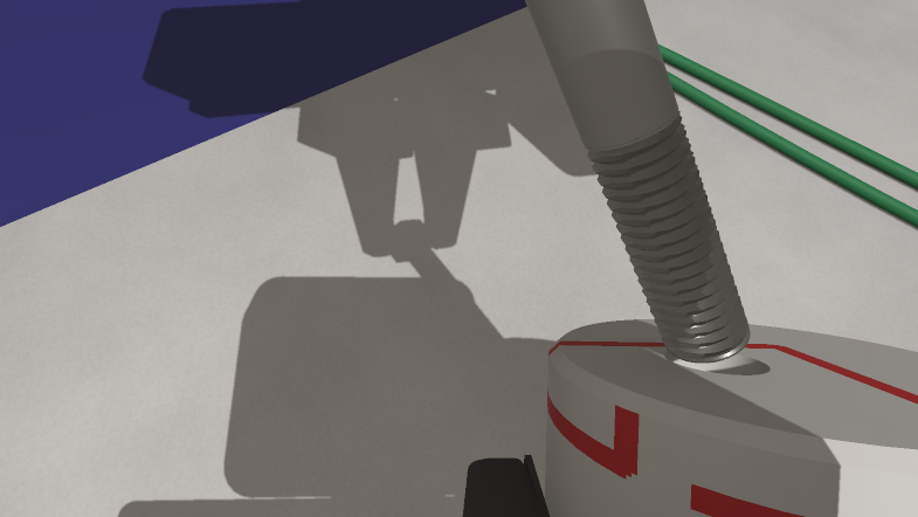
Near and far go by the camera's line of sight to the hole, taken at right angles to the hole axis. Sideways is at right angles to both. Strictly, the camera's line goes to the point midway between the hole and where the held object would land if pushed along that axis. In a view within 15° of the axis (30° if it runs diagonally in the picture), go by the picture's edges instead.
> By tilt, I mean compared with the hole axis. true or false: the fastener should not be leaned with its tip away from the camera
true
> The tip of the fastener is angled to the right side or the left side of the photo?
It is angled to the right side.
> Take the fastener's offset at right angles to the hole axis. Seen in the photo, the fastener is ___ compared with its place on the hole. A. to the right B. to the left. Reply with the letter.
B
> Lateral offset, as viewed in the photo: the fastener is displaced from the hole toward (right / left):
Left
